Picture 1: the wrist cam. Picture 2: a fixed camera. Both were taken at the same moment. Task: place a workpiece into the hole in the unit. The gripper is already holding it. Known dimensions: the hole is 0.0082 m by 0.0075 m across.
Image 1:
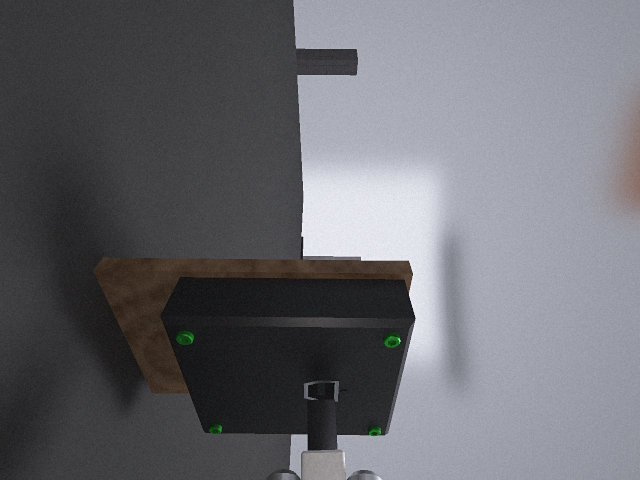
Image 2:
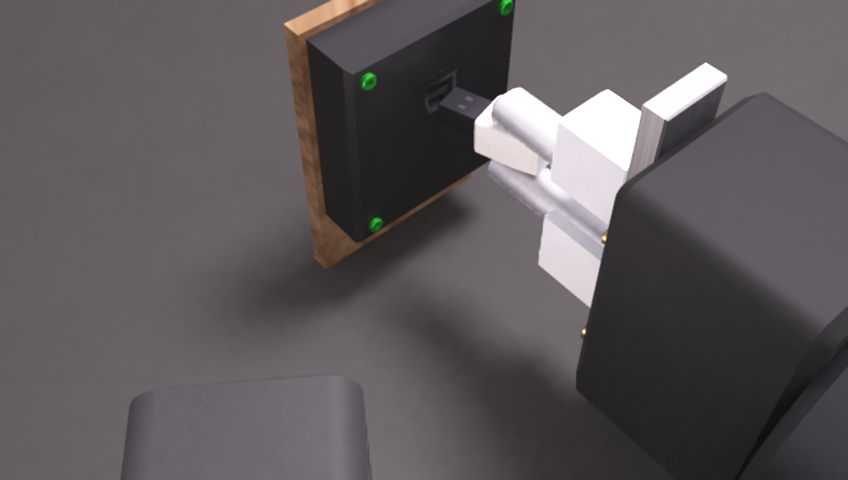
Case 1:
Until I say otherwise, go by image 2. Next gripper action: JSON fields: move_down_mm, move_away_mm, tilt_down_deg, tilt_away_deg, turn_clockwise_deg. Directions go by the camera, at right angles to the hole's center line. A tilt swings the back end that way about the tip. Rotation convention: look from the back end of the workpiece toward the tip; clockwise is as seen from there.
{"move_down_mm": -1.5, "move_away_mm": 1.1, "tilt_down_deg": 13, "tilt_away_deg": -7, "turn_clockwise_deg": 1}
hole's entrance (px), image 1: (321, 391)
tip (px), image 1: (320, 402)
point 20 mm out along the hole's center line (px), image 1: (320, 469)
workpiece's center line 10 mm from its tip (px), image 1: (322, 445)
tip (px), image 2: (446, 106)
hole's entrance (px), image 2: (440, 93)
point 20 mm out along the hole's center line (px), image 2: (493, 134)
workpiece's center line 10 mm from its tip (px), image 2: (480, 119)
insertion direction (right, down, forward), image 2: [-0.65, -0.58, 0.49]
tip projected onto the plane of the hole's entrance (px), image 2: (434, 96)
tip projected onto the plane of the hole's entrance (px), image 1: (321, 387)
